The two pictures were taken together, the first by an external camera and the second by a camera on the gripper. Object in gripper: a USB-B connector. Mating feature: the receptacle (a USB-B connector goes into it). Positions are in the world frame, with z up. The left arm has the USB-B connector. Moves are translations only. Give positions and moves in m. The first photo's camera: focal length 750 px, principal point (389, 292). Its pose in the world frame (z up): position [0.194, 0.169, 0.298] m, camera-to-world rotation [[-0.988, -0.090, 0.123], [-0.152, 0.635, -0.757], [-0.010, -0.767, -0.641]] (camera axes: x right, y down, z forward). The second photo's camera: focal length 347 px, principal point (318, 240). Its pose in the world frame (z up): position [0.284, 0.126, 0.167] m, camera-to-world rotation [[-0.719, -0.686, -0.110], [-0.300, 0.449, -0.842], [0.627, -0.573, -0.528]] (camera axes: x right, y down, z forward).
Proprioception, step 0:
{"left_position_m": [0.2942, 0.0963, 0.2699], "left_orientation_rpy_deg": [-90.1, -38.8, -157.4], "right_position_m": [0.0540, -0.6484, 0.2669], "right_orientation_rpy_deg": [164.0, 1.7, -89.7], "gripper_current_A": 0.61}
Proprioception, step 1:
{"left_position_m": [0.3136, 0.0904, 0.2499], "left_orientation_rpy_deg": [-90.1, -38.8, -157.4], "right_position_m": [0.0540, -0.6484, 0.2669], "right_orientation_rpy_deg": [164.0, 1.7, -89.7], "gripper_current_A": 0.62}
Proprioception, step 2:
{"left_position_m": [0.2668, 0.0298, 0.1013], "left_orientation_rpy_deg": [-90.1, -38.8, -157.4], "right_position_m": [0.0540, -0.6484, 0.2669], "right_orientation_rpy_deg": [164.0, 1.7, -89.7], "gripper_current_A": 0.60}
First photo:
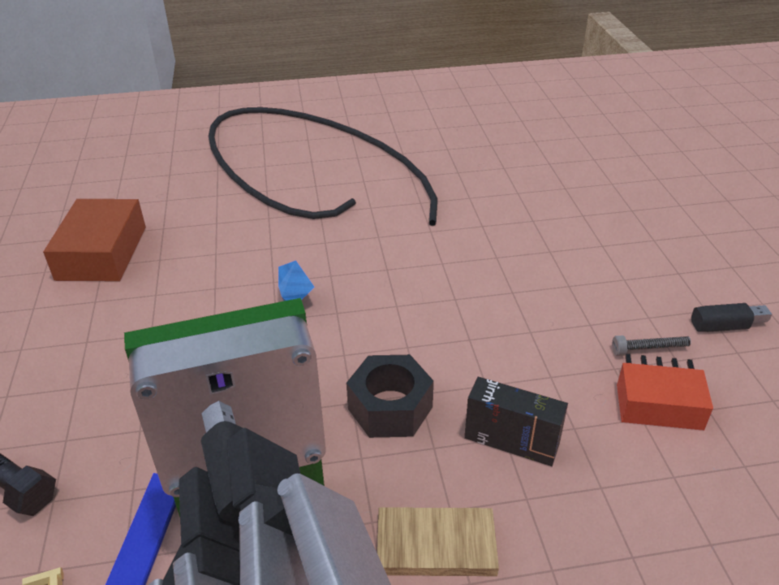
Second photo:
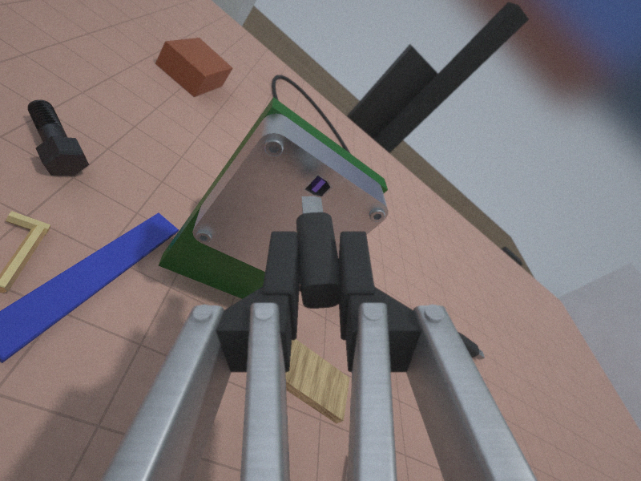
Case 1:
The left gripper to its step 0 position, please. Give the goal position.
[0.2942, 0.0963, 0.2699]
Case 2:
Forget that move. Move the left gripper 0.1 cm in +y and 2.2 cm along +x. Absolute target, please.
[0.2888, 0.0308, 0.1013]
